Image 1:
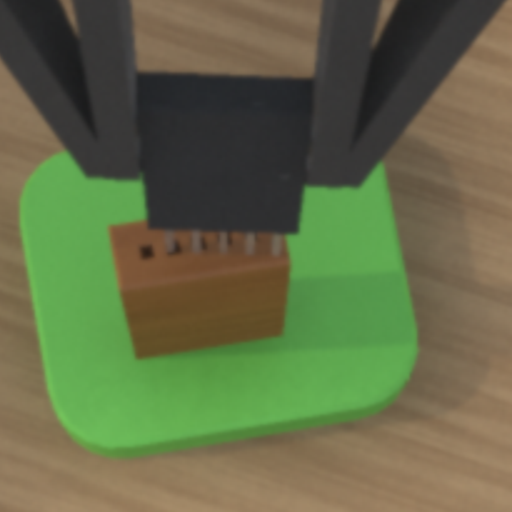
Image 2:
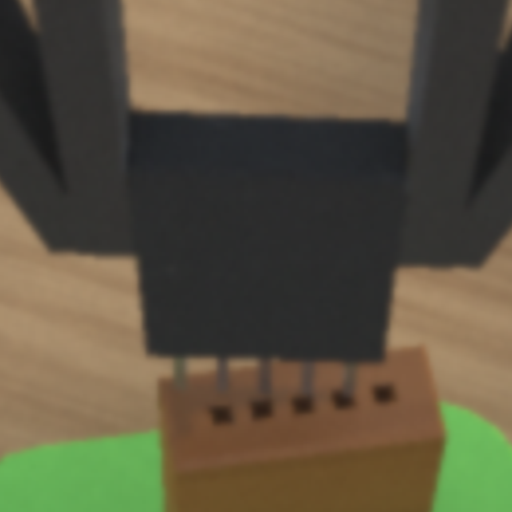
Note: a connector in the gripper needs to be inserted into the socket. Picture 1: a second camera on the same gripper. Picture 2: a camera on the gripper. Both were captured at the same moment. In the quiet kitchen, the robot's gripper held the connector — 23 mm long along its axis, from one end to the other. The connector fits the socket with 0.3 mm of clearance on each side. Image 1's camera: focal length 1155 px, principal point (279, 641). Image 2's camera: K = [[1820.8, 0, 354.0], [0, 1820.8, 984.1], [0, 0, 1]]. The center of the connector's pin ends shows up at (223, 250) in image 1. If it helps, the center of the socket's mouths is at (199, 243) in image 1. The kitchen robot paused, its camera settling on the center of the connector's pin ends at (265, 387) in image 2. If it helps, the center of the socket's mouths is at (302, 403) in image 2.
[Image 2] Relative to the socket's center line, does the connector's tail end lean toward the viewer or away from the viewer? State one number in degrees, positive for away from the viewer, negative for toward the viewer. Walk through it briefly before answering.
Tip at (265, 387)
20 mm back along its center line: (267, 179)
If it were straight, that would be at (274, 145)
The difference has a component of 32.9 px toward the viewer
At about 16.28 px/mm, that's 32.9 / 16.28 = 2.0 mm
Its tail end leans asin(2.0 / 20) = 6° that way, so its tip points away from the viewer
=> -6

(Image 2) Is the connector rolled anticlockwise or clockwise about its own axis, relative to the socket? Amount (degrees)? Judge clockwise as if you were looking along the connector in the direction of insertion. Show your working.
Across its tip, its midline runs from (174, 384) to (354, 390)
Matched to the socket, that would run from (176, 400) to (353, 375)
So it's rolled about 11° clockwise
=> 11 deg clockwise
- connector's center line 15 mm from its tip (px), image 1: (224, 154)
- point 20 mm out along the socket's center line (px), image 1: (191, 130)
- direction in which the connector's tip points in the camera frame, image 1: [-0.06, 0.20, 0.98]
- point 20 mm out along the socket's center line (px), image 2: (320, 165)
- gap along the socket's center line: 0.3 mm
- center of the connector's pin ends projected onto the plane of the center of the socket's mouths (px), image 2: (264, 390)
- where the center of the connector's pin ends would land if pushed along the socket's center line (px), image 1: (223, 251)

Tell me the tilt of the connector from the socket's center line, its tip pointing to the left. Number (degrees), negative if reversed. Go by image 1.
1

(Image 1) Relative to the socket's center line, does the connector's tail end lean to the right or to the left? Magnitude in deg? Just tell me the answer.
1 deg right

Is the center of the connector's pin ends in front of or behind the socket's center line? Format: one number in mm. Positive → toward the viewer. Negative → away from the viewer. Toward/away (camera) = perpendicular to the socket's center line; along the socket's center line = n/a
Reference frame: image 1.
0.9

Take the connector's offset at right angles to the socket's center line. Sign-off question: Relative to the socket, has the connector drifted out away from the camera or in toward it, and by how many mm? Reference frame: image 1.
In toward the camera, 0.9 mm
